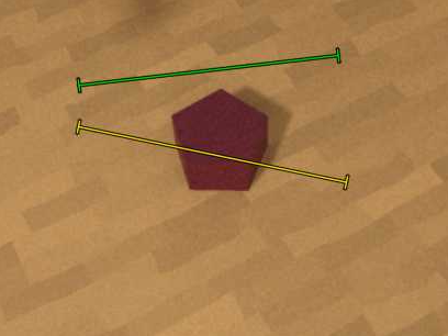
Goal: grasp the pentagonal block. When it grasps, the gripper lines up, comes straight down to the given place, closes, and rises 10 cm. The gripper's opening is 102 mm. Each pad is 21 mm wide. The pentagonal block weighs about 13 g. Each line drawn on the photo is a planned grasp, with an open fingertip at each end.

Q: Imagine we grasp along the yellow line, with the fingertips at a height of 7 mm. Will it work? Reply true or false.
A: true
